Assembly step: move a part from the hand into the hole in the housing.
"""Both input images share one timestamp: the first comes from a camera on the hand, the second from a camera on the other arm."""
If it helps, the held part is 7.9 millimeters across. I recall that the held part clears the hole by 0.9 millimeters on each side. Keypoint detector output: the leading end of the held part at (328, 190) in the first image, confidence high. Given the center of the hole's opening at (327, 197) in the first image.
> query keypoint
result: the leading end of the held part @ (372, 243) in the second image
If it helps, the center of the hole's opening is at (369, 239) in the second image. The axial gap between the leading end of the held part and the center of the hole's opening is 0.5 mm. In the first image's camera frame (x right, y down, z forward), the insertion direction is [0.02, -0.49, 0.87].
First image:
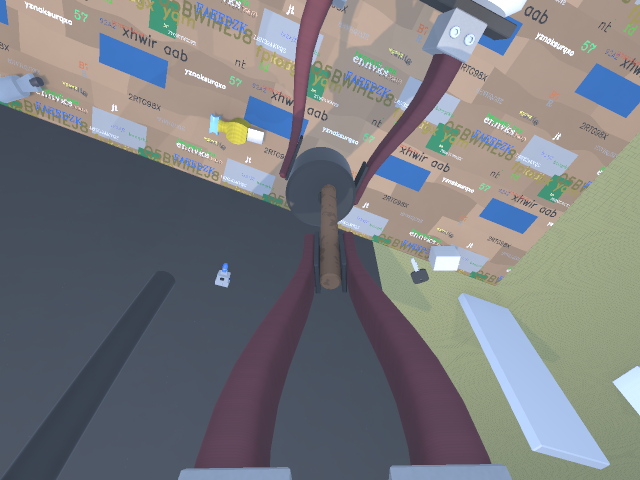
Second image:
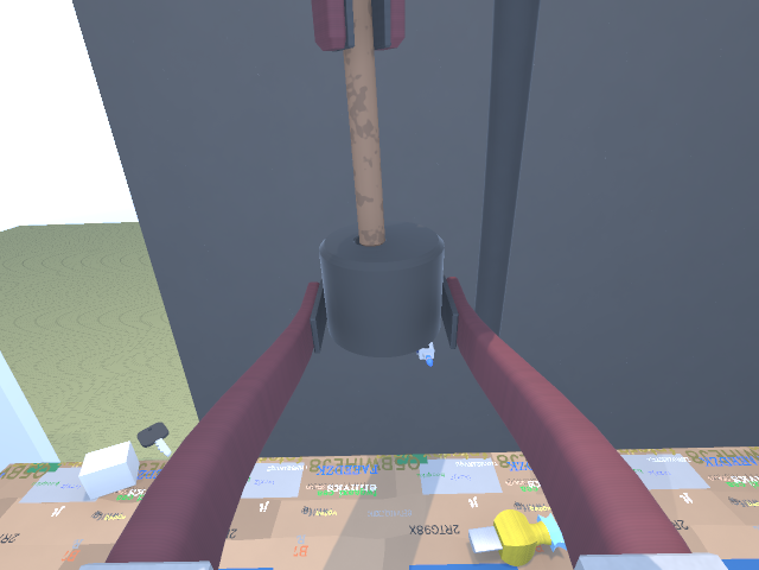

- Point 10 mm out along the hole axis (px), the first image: (327, 204)
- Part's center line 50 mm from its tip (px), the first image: (329, 243)
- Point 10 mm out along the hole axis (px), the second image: (367, 208)
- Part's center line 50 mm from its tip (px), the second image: (358, 53)
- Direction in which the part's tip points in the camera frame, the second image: [0.07, 0.92, 0.38]
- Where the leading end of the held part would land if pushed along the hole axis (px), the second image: (372, 244)
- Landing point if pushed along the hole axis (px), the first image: (328, 190)

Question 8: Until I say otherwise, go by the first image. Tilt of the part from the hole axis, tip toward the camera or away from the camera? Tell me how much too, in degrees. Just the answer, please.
Toward, 6°

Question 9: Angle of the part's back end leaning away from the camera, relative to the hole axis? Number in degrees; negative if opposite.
+6

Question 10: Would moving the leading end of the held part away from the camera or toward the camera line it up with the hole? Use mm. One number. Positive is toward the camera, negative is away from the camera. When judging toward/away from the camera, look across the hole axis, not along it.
-4.5

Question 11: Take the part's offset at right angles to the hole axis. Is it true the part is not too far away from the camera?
Yes

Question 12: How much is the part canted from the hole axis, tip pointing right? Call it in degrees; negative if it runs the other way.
+1

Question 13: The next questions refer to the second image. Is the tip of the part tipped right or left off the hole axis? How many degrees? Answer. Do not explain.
Right, 1°

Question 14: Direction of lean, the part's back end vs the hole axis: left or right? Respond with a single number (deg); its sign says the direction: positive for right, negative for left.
-1
